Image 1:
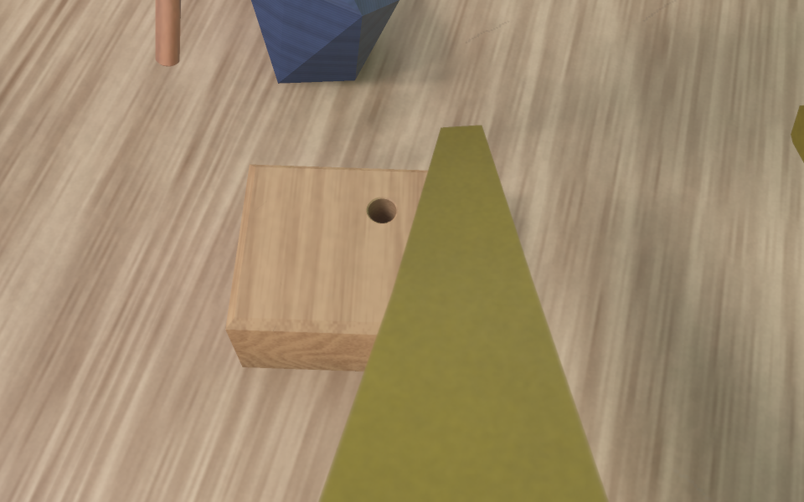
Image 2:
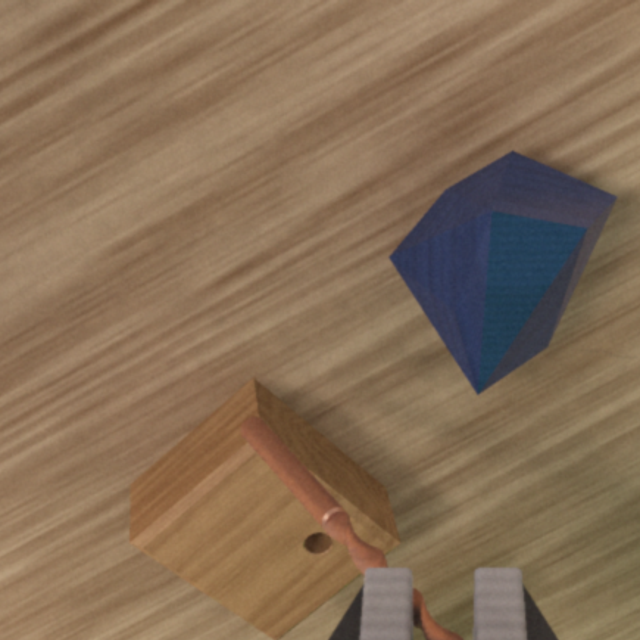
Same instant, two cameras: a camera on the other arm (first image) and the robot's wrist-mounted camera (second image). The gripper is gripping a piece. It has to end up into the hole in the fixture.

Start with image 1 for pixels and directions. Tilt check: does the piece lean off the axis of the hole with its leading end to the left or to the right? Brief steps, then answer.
Leading end at (167, 61)
10 mm back along its center line: (168, 8)
If it were straight, that would be at (152, 19)
The difference has a component of 16.1 px to the right
At about 6.32 px/mm, that's 16.1 / 6.32 = 2.5 mm
Its back end leans asin(2.5 / 10) = 14° that way, so its leading end points to the left
=> Left
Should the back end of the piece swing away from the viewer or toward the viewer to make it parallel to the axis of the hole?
Toward
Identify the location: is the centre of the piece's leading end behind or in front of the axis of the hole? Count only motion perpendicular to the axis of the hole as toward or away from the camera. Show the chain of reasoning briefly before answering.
Image 1: leading end at (167, 61), hole at (382, 210)
Image 2: leading end at (251, 426), hole at (318, 544)
Let g be the gap along the axis, d the offset away from image 1's camera, and s the offset to the right in image 1
s ≈ -31.4 mm
In image 1 it looks 26.1 mm out along the axis: 0.52 g + 0.84 d + 0.18 s = 26.1
In image 2 it looks -19.9 mm out along the axis: 0.64 g - 0.59 d + 0.49 s = -19.9
Solving: g = 17.7 mm, d = 26.8 mm
=> Behind
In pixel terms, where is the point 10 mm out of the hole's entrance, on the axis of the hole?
(381, 179)
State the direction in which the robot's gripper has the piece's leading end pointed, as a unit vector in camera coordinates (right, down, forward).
[-0.20, 0.69, 0.69]
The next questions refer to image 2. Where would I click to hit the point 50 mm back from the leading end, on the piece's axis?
(410, 604)
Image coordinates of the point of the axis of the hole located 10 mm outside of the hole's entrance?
(324, 578)
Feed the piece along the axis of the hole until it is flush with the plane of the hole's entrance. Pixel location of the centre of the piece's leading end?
(243, 368)
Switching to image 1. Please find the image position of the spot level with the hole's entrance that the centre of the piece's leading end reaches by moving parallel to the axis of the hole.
(189, 124)
